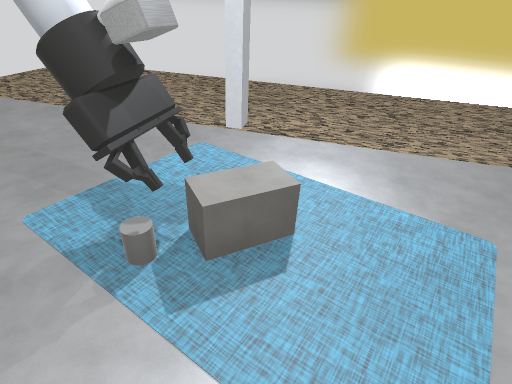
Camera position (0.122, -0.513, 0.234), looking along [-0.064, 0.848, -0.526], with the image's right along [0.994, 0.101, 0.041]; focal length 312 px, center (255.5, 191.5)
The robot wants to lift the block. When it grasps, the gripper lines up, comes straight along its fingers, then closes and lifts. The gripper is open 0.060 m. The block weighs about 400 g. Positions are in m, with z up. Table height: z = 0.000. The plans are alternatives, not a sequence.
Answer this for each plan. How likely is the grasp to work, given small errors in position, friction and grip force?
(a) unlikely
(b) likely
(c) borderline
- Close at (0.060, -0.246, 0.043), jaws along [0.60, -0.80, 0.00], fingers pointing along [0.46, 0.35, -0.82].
a
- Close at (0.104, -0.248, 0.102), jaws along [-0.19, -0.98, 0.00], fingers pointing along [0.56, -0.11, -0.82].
a
